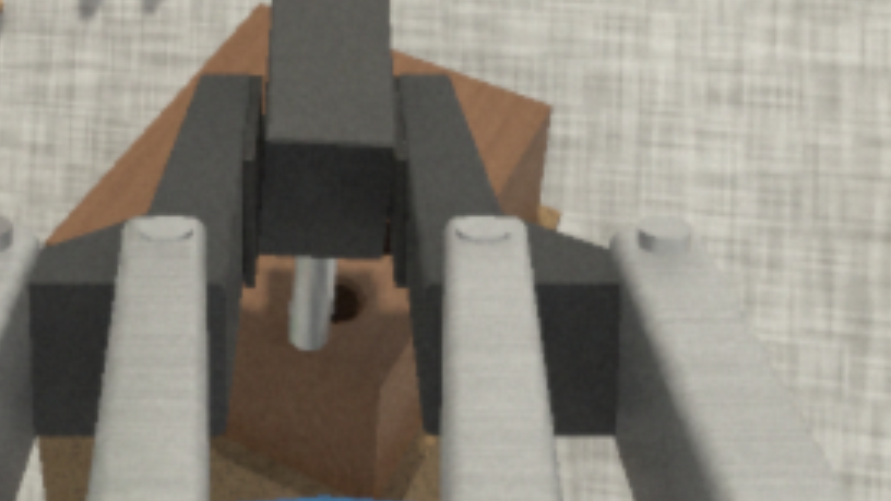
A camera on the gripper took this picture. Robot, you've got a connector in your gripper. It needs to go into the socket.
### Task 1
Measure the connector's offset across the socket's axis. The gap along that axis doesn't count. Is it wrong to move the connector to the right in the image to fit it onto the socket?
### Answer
No
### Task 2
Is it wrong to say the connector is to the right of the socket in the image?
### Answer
Yes
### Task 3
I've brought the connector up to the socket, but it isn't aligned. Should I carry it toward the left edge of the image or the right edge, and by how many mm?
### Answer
The right edge, 6 mm
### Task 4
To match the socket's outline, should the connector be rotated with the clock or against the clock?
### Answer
with
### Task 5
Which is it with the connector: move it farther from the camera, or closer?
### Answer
Move it farther from the camera, 9 mm.
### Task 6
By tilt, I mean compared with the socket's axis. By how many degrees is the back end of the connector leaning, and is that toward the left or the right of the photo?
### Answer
3°, toward the right.
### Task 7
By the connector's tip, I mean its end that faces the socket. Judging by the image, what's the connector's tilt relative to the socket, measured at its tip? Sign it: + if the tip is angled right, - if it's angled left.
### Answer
-3°
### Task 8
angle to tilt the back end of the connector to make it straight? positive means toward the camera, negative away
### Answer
-2°
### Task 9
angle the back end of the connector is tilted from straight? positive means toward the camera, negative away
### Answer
+2°
